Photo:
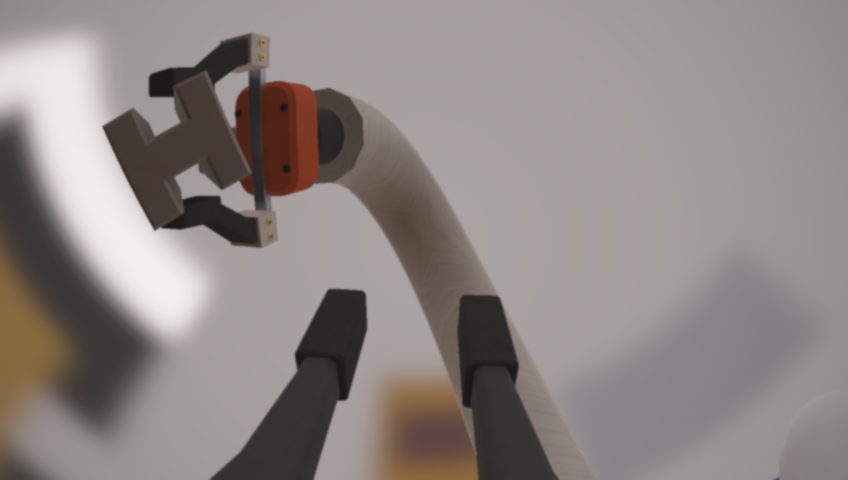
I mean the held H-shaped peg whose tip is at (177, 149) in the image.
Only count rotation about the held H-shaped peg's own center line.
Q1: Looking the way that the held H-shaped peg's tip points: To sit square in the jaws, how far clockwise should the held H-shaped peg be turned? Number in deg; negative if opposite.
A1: -22.0
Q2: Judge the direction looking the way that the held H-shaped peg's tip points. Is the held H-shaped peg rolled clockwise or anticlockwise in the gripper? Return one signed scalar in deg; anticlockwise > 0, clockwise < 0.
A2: -22.0
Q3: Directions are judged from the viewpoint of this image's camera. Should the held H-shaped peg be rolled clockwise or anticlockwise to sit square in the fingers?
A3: Clockwise
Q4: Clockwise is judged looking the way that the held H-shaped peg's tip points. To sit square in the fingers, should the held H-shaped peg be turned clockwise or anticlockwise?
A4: Anticlockwise
